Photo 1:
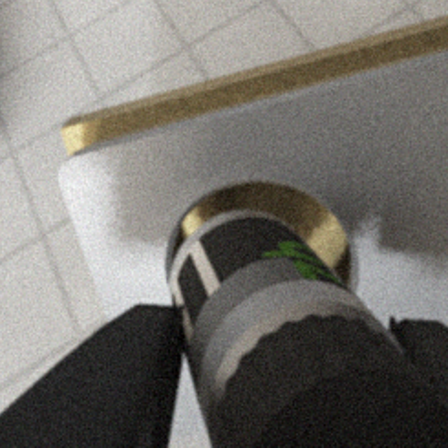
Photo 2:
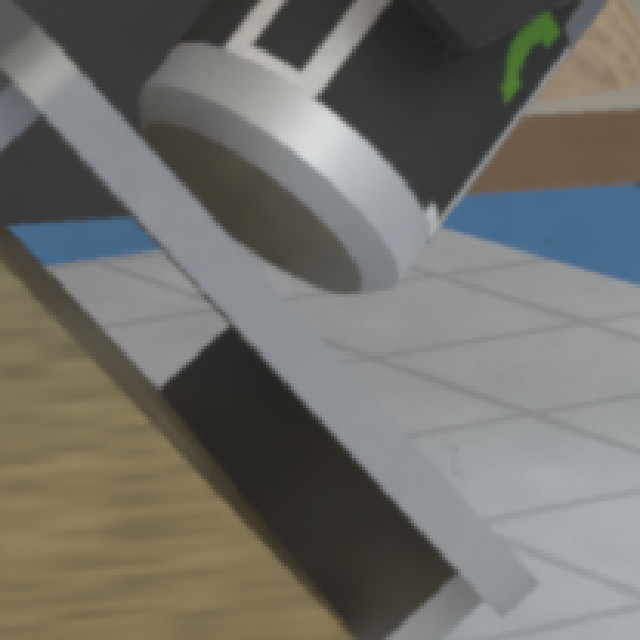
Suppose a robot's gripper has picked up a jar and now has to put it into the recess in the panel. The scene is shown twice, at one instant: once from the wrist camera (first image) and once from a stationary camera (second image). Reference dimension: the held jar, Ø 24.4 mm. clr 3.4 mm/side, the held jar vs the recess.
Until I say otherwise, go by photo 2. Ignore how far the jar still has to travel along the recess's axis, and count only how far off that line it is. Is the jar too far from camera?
No
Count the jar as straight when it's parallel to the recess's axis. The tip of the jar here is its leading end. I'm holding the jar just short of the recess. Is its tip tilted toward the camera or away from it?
Toward the camera.
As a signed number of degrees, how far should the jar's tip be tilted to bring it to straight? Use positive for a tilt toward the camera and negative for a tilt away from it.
-14°
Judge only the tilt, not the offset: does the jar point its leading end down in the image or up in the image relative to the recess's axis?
Down
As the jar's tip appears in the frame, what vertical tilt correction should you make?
Tip tilted up
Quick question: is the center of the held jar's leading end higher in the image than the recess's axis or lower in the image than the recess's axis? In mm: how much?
0.1 mm higher
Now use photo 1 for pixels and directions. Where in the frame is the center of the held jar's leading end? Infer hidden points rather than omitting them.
x=240, y=279
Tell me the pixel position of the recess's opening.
x=261, y=270
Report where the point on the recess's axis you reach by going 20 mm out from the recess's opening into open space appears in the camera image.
x=260, y=345
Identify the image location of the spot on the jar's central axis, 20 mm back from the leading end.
x=270, y=332
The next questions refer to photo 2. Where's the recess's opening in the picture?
x=221, y=239
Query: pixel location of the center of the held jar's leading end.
x=252, y=209
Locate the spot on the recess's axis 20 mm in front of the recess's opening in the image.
x=413, y=66
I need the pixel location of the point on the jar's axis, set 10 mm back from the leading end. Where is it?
x=328, y=109
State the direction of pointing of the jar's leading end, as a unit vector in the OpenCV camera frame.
[-0.57, 0.78, -0.27]
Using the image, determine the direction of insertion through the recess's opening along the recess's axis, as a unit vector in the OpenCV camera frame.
[-0.74, 0.67, -0.04]
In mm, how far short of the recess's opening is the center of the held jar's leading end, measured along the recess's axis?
3.2 mm
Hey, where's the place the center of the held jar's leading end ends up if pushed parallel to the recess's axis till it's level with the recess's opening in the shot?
x=221, y=237
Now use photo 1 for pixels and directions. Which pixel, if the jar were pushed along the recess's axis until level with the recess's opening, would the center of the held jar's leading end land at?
x=240, y=268
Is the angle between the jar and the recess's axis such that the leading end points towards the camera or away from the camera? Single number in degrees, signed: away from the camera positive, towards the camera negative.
11
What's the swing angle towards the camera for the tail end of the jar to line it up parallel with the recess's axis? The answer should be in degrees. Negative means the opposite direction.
-11
